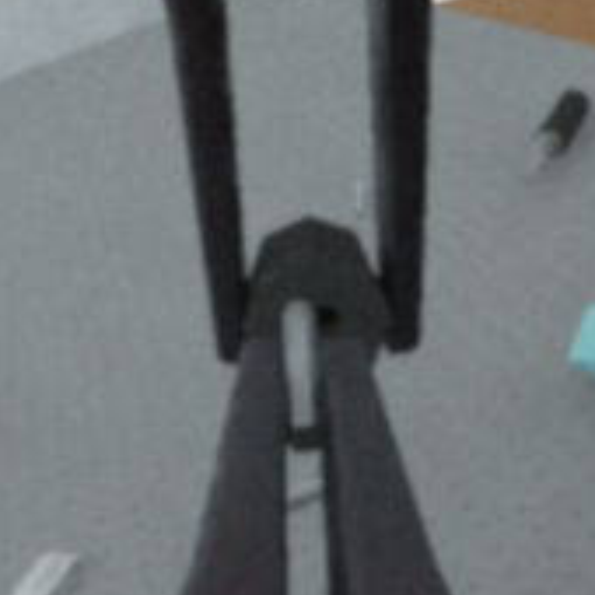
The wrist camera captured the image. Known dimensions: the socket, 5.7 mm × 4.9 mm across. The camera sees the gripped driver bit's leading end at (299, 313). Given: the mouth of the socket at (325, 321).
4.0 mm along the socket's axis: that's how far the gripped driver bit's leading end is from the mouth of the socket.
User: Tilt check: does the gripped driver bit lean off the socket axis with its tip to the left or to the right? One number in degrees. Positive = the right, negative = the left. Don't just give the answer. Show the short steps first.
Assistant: Tip at (299, 313)
30 mm back along its center line: (302, 394)
If it were straight, that would be at (306, 383)
The difference has a component of 5.8 px to the left
At about 7.7 px/mm, that's 5.8 / 7.7 = 0.8 mm
Its tail end leans asin(0.8 / 30) = 2° that way, so its tip points to the right
Final answer: +2
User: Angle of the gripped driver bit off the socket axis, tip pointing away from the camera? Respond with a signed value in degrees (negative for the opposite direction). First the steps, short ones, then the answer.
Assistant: If it were straight, the gripped driver bit would be seen about 18° from end-on
It's seen about 21° from end-on
Its tail end leans 21 - 18 = 3° further from the camera, so its tip points nearer to the camera
Final answer: -3
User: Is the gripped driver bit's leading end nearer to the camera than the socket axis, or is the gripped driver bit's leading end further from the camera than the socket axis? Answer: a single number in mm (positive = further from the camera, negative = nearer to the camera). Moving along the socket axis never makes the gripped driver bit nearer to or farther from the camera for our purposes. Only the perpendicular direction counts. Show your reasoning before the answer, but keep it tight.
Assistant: Tip at (299, 313), socket at (325, 321)
Gap along the axis ≈ 4.0 mm
Pushed straight in, it lands at (298, 305)
Its miss has a component of 19.4 px nearer to the camera
Scale that way ≈ 6.02 px/mm
Offset = 19.4 / 6.02 = 3.2 mm
Final answer: -3.2
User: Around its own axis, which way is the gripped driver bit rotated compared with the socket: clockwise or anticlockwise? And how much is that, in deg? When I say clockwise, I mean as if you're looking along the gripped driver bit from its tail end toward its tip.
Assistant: Can't tell exactly from this view: probably between 5 deg clockwise and 24 deg anticlockwise. I'd look again from closer, or from another side.
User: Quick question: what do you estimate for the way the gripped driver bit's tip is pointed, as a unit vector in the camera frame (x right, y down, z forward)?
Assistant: [0.01, -0.40, 0.92]
